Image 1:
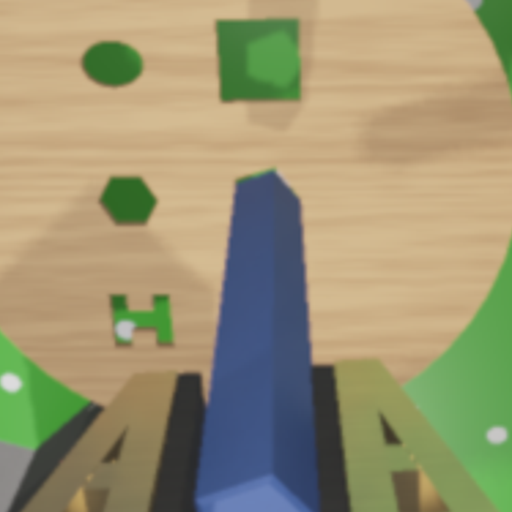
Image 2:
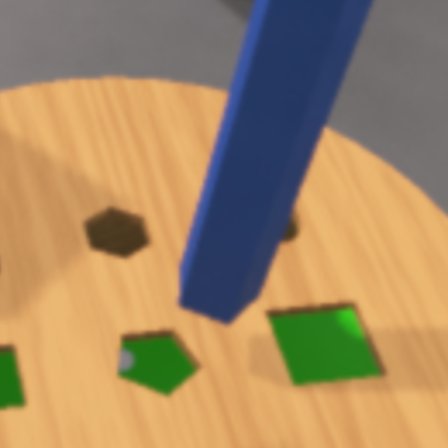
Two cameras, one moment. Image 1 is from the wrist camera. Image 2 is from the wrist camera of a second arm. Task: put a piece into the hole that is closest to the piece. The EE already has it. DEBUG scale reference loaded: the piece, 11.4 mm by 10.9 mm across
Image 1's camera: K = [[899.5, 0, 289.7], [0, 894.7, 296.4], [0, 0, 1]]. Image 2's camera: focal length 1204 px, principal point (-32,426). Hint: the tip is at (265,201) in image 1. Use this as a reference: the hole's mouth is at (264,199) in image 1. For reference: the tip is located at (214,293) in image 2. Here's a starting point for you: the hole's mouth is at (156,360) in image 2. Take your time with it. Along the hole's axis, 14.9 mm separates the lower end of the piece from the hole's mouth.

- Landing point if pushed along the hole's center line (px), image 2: (194,362)
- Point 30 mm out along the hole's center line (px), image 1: (255,268)
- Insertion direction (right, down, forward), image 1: [0.02, -0.46, 0.89]
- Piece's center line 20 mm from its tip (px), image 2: (249,187)
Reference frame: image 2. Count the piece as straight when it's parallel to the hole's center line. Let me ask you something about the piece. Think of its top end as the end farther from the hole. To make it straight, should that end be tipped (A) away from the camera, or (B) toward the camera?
A
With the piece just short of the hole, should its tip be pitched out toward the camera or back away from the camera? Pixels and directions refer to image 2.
Out toward the camera
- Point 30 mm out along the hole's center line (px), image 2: (194,209)
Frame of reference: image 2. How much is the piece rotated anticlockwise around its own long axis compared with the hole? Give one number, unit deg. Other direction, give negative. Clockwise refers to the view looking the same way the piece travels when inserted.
2.2
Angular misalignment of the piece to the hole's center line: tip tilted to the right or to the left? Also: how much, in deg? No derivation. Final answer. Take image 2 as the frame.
1.2° left
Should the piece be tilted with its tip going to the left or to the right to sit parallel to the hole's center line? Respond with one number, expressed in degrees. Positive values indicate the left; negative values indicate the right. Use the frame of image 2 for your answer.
-1.2
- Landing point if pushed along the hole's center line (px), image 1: (269,172)
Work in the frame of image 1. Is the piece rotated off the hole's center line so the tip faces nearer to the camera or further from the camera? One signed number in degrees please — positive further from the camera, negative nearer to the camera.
0.6
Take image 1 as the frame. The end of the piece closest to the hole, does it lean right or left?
It leans left.
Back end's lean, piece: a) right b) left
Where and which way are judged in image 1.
a
